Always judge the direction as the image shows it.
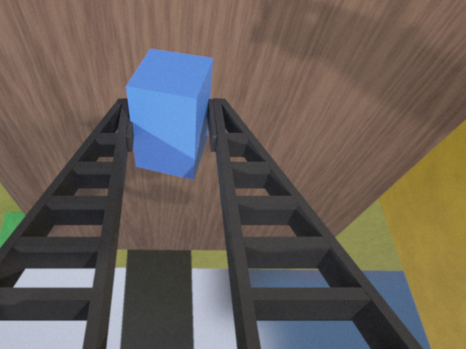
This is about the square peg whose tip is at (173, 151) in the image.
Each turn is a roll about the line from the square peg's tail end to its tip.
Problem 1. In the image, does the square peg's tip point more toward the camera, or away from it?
away
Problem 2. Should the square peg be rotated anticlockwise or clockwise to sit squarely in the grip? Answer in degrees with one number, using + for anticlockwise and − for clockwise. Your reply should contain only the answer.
17.2
